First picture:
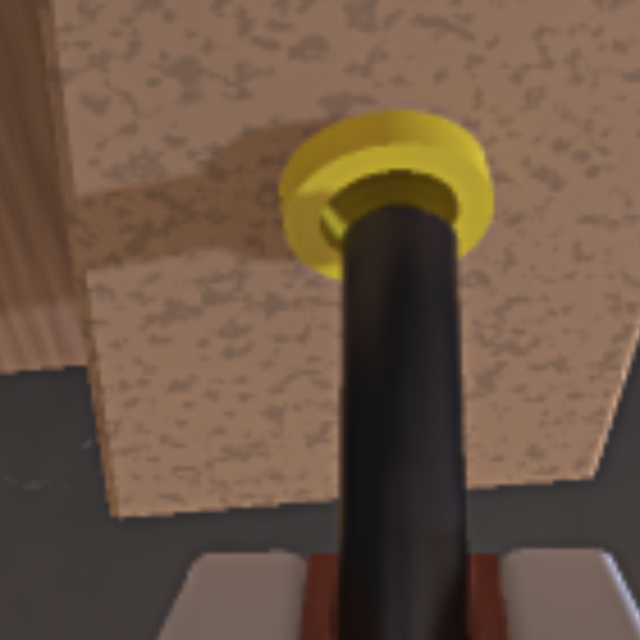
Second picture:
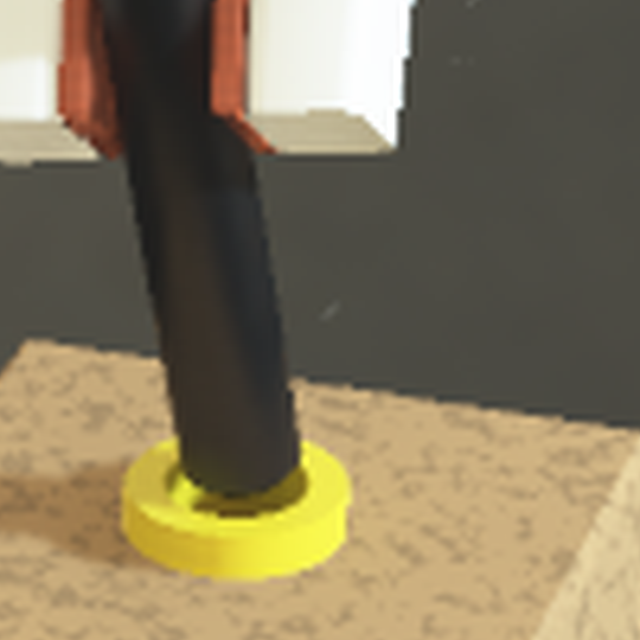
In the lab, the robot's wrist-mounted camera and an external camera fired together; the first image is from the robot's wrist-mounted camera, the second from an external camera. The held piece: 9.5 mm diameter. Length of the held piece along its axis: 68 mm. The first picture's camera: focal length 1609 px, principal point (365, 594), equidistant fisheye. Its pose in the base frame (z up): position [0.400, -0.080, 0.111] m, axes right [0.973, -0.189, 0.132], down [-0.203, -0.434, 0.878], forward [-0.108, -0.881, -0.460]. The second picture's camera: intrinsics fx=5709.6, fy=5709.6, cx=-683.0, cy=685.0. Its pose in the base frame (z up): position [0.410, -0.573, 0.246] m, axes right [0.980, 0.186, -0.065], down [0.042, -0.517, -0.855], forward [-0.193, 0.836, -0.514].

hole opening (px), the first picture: (389, 217)
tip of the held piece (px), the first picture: (399, 224)
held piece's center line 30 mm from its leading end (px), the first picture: (403, 571)
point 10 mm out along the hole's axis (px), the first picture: (408, 313)
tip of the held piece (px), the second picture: (244, 476)
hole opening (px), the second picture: (236, 482)
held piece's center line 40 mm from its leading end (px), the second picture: (167, 35)
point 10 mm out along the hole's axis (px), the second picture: (238, 368)
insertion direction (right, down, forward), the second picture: [0.06, 0.86, 0.51]
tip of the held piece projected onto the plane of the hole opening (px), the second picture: (244, 484)
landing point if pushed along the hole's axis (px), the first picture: (398, 217)

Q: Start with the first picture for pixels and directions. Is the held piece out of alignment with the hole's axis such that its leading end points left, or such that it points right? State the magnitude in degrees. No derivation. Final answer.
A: right, 8 degrees

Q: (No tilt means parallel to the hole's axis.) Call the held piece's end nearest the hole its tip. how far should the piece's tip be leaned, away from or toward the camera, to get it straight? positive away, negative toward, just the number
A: +6°

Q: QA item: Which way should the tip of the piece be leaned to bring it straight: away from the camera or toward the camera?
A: The tip should be leaned 6° away from the camera.

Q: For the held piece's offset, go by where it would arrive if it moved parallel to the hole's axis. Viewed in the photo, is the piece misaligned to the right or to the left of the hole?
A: Right

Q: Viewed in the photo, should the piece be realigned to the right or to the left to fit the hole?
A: Left
